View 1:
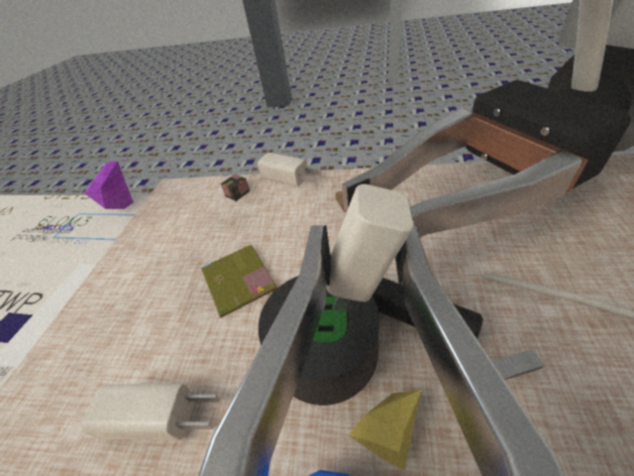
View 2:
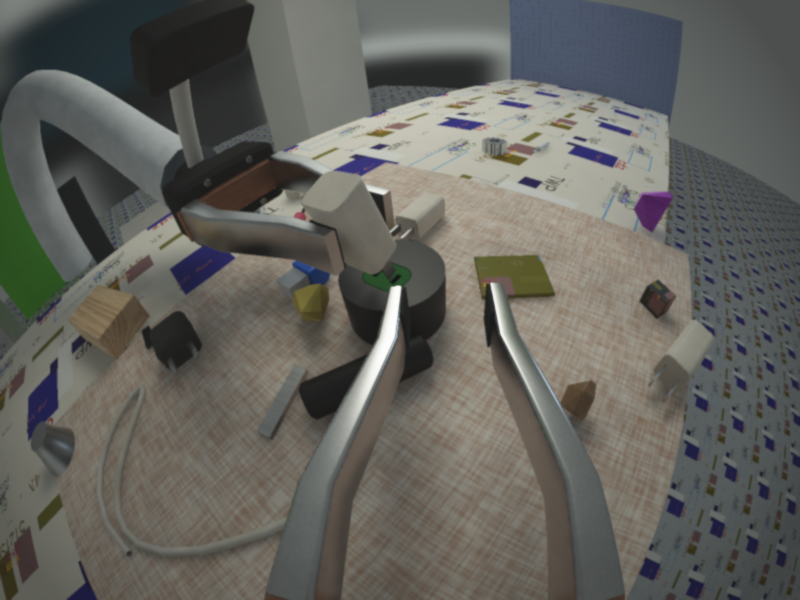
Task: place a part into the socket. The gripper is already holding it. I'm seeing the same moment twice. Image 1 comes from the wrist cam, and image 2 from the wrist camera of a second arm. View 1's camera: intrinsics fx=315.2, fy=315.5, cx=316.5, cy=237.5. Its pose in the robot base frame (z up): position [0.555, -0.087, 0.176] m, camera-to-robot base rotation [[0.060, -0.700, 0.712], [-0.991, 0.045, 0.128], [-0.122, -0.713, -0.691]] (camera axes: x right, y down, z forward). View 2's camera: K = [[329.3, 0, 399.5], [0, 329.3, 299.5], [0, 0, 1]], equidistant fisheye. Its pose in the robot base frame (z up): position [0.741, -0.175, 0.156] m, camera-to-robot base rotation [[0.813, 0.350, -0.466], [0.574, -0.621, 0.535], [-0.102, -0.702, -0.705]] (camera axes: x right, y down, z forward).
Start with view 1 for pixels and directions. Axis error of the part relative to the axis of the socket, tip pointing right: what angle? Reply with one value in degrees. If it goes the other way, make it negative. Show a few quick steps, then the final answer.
Tip at (338, 299)
50 mm back along its center line: (372, 229)
If it were straight, that would be at (328, 226)
The difference has a component of 42.4 px right
At about 2.55 px/mm, that's 42.4 / 2.55 = 16.6 mm
Its tail end leans asin(16.6 / 50) = 19° that way, so its tip points left
Answer: -19
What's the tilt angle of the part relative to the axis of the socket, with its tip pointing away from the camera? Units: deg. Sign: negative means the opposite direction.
+3
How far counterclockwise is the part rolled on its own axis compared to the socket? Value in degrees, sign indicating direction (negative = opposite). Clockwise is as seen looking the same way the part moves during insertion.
-1
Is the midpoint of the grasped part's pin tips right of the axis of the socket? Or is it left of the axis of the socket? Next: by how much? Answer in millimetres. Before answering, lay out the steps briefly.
Tip at (338, 299), socket at (326, 317)
Gap along the axis ≈ 9.8 mm
Pushed straight in, it lands at (339, 310)
Its miss has a component of 14.3 px right
Scale that way ≈ 1.92 px/mm
Offset = 14.3 / 1.92 = 7.4 mm
Answer: Right, 7.4 mm
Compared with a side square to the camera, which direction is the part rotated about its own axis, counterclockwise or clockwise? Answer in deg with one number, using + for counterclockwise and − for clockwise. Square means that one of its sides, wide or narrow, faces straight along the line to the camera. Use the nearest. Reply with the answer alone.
+20
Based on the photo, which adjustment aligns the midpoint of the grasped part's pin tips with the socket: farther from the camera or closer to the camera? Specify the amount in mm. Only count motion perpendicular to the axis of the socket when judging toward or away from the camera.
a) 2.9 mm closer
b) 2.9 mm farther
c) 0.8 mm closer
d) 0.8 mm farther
a
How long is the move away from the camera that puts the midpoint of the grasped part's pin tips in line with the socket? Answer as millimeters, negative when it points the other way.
-2.9
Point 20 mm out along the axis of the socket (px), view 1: (322, 294)
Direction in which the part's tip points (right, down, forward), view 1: [-0.22, 0.68, 0.70]
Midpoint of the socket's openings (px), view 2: (386, 275)
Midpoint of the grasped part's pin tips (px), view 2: (382, 271)
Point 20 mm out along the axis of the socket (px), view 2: (381, 247)
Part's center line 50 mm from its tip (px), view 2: (343, 210)
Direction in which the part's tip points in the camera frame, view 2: [0.29, 0.45, 0.84]
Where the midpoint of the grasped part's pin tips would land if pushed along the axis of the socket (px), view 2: (385, 284)
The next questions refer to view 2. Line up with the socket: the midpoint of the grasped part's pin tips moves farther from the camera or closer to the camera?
Farther
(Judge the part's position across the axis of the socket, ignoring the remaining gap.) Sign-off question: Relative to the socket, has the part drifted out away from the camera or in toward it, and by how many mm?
In toward the camera, 7.8 mm
